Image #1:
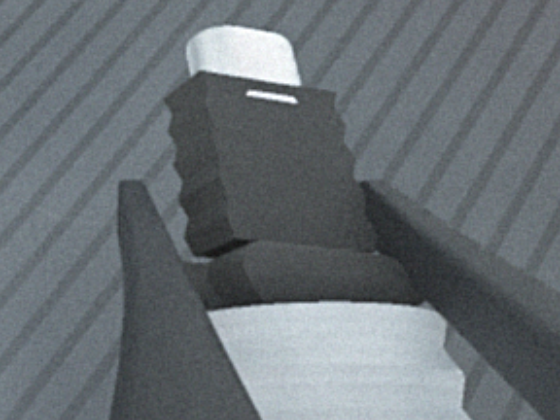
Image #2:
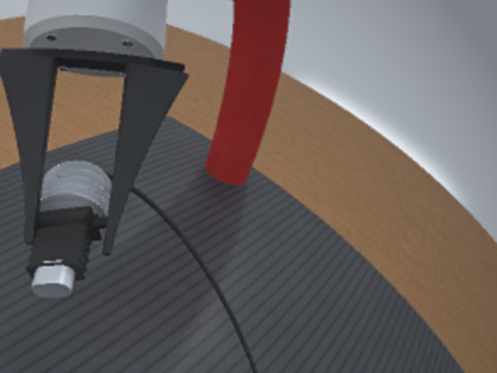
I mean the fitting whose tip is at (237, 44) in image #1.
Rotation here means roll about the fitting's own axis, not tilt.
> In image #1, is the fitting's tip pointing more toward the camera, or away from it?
away
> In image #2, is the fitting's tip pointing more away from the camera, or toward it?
toward
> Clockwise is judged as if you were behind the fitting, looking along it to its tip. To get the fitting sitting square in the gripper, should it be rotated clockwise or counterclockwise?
counterclockwise
